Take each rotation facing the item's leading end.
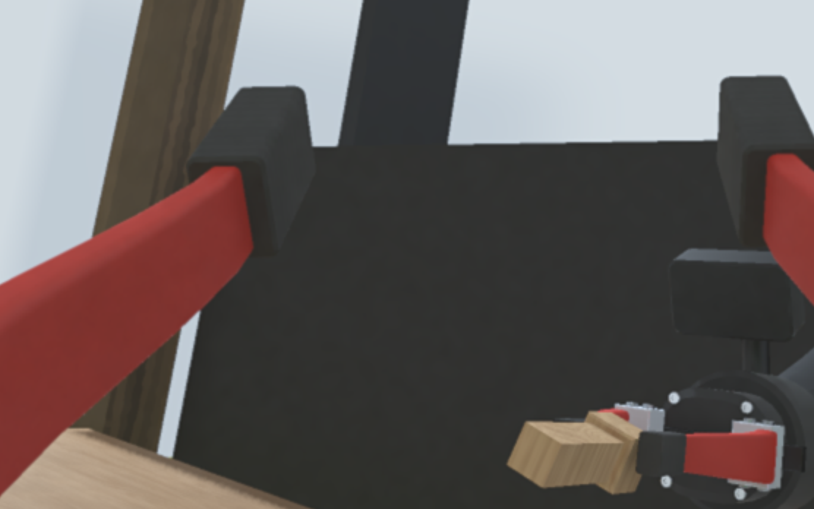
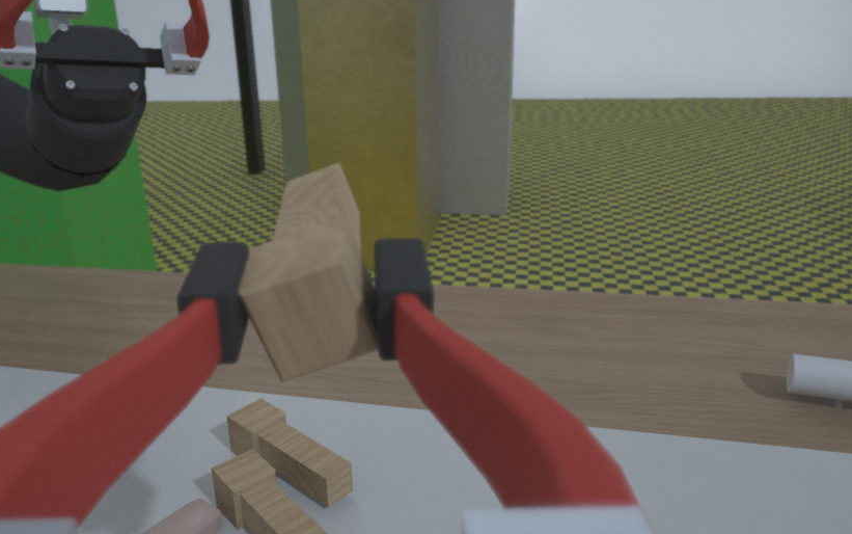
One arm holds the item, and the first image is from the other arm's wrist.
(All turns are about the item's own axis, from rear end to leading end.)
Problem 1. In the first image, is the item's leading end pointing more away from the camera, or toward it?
Toward

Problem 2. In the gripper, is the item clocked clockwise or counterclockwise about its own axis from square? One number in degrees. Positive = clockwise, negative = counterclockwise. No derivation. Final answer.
20
